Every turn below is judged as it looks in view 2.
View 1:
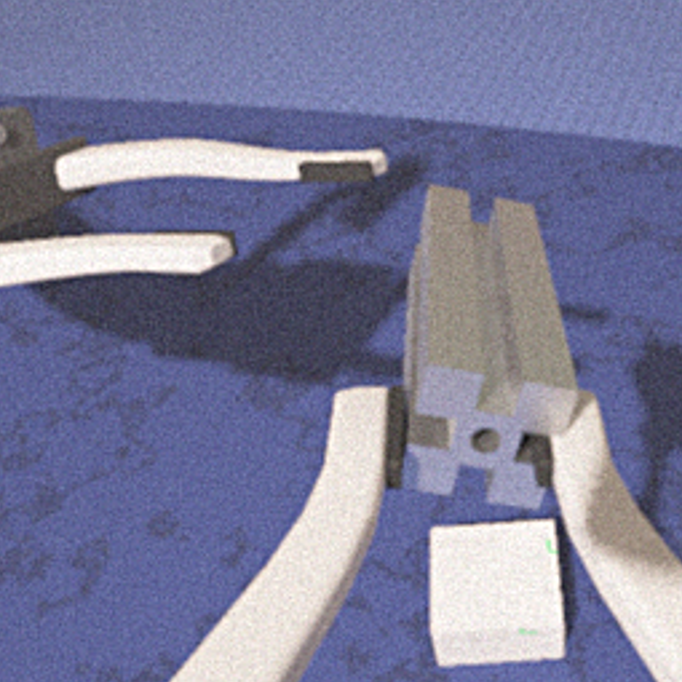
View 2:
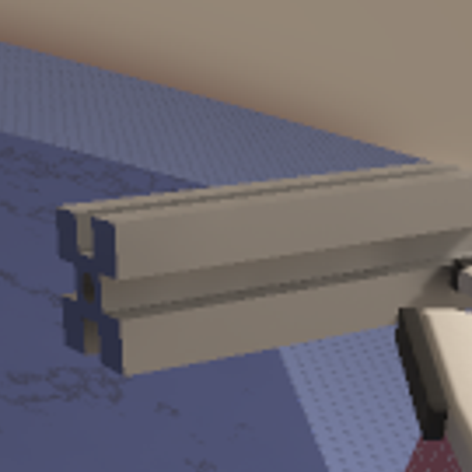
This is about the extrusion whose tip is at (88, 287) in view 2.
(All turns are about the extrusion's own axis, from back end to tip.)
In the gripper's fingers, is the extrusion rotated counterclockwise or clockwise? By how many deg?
counterclockwise, 12°
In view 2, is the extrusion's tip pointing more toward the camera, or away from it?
toward
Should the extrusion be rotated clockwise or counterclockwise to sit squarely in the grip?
clockwise
